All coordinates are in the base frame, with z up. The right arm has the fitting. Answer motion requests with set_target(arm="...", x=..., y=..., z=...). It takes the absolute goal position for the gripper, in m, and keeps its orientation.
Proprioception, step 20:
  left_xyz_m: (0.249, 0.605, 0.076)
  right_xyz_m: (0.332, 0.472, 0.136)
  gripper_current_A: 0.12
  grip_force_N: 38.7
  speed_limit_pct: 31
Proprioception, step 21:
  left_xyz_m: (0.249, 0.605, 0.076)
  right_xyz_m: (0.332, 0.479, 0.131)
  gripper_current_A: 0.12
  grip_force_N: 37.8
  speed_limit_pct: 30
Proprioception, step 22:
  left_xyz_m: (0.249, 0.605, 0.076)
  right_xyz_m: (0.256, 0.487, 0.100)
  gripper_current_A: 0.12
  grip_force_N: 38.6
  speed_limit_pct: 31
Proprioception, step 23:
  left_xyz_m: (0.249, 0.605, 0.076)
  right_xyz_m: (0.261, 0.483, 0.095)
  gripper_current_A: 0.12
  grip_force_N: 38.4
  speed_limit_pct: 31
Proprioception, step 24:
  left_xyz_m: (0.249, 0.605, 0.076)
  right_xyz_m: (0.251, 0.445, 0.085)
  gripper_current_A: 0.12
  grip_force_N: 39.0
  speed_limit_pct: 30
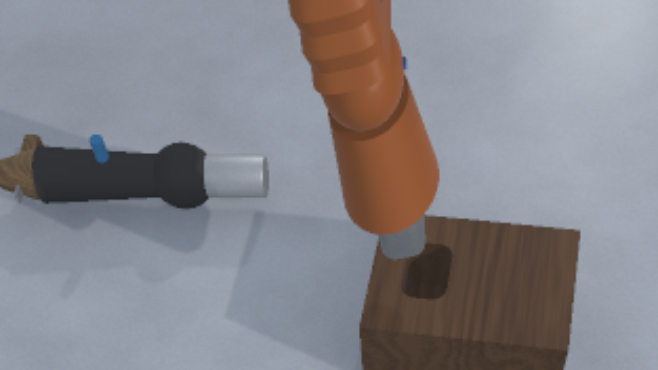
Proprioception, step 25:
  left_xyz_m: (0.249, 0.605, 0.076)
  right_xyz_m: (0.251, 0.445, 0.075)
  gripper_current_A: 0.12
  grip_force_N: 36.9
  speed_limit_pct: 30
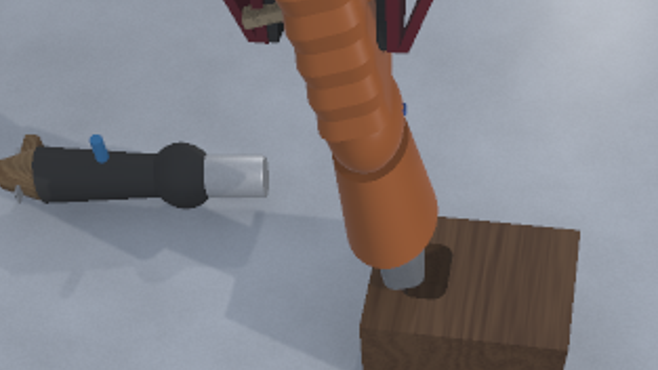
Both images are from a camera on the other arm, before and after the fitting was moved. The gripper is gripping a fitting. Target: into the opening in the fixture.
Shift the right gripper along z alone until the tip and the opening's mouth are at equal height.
set_target(arm="right", x=0.251, y=0.445, z=0.074)
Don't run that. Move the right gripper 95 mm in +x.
set_target(arm="right", x=0.346, y=0.445, z=0.075)
